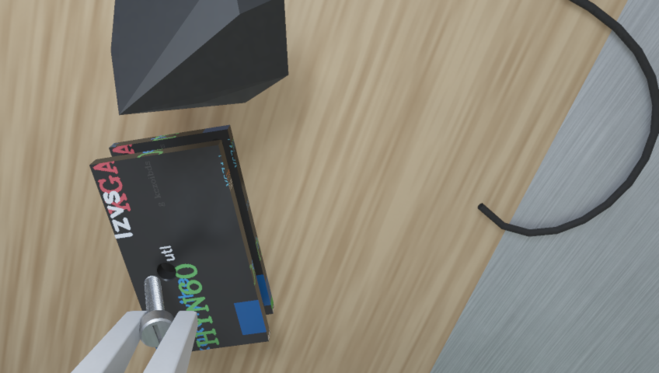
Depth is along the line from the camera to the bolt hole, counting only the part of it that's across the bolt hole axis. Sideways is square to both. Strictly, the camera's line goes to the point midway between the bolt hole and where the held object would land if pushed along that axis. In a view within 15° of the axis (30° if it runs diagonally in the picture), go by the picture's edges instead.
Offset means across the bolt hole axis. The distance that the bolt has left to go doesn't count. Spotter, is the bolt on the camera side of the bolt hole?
No
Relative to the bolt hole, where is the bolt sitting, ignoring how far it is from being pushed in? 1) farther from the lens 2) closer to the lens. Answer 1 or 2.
1
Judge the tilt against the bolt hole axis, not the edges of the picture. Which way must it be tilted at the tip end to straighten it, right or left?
right
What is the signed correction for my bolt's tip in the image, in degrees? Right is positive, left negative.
18°
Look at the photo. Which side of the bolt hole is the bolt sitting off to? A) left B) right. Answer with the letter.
A
